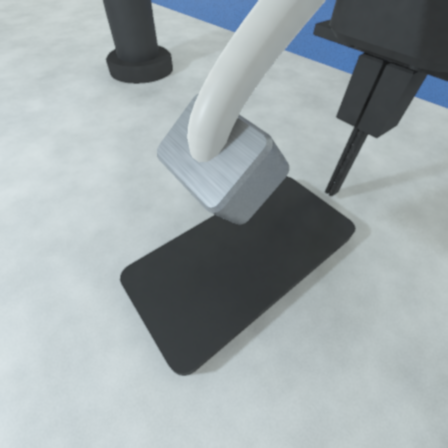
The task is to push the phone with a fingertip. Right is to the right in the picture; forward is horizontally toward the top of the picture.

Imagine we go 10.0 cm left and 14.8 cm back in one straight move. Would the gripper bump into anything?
Yes
